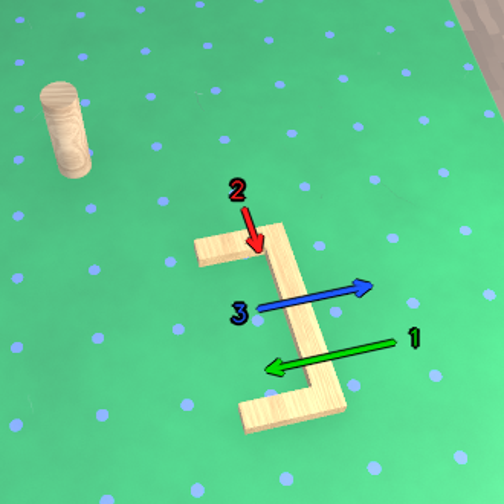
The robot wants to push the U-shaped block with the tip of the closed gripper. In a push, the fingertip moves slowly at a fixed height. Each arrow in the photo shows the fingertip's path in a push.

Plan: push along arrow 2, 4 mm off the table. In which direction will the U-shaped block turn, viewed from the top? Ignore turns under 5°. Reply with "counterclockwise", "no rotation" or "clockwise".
no rotation
